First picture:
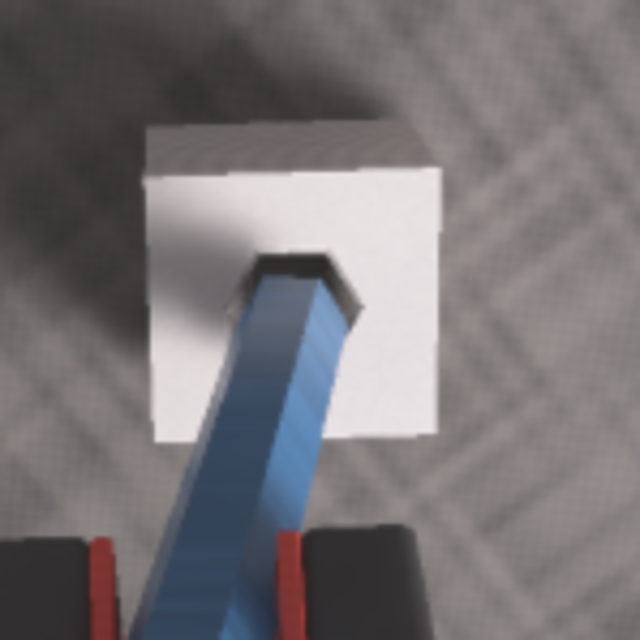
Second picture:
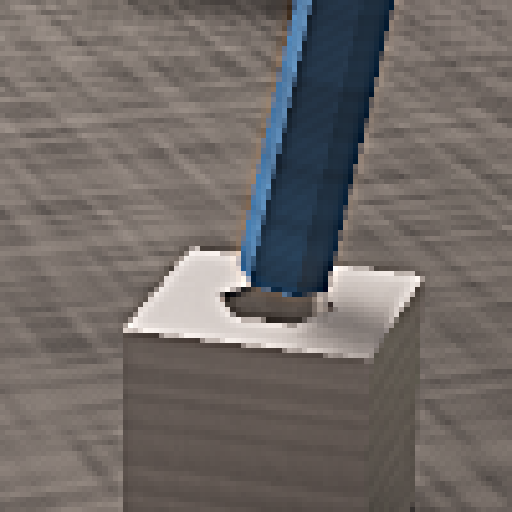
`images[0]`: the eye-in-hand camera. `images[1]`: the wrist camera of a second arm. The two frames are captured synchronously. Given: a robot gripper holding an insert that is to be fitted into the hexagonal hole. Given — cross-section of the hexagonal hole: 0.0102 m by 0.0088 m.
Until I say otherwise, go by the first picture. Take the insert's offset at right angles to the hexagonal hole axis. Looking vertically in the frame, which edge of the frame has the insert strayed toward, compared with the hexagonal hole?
The bottom edge
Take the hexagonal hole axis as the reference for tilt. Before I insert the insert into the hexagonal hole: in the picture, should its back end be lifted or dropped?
Lifted
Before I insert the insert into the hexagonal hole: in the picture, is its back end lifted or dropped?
Dropped
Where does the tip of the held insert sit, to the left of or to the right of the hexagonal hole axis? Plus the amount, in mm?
Left, 0.2 mm
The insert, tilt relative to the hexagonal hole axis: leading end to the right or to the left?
Right
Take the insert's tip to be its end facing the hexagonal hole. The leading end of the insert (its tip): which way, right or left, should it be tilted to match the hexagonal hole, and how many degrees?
Left, 9°
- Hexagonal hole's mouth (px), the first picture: x=293, y=309
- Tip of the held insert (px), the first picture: x=292, y=322
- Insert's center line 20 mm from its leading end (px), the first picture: x=261, y=429
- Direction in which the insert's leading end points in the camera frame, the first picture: [0.15, -0.53, 0.84]
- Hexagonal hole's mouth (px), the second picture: x=277, y=302
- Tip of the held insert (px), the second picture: x=281, y=281
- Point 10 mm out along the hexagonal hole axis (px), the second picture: x=279, y=199
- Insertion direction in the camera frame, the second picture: [-0.03, 0.91, 0.40]
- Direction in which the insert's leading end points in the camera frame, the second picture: [-0.22, 0.92, 0.32]
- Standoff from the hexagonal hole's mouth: 1.8 mm
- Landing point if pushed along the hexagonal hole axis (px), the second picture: x=281, y=299
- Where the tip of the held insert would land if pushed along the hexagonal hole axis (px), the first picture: x=291, y=317
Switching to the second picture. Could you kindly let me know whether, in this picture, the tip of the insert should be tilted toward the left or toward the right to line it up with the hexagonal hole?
The tip should be tilted toward the right.
